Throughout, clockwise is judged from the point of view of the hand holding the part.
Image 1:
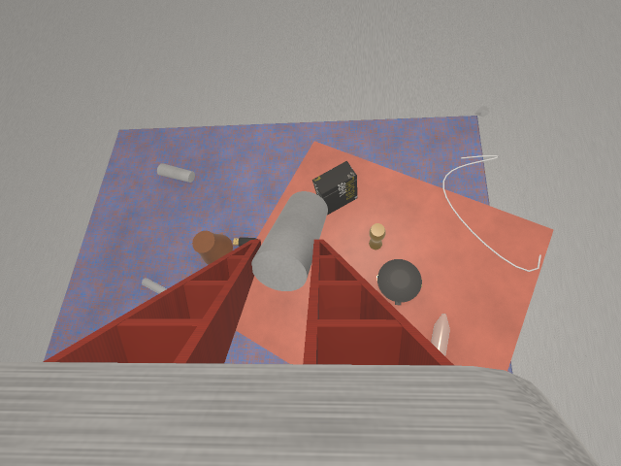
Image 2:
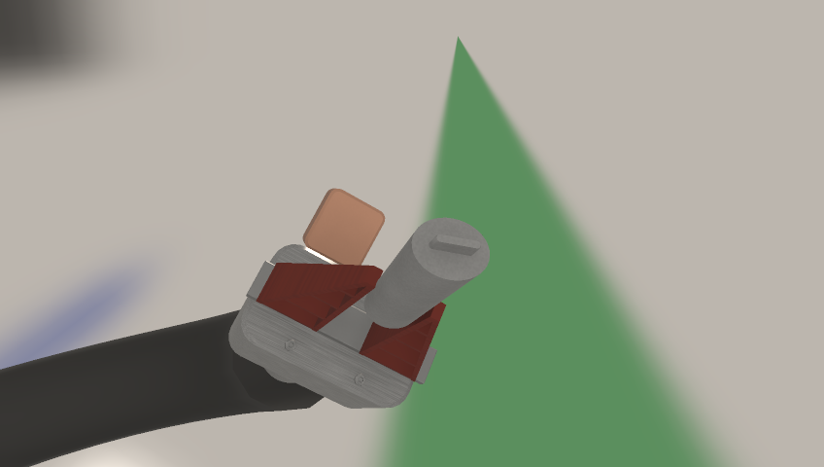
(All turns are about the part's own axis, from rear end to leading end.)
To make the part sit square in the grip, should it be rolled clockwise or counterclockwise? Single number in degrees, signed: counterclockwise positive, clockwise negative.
17.6
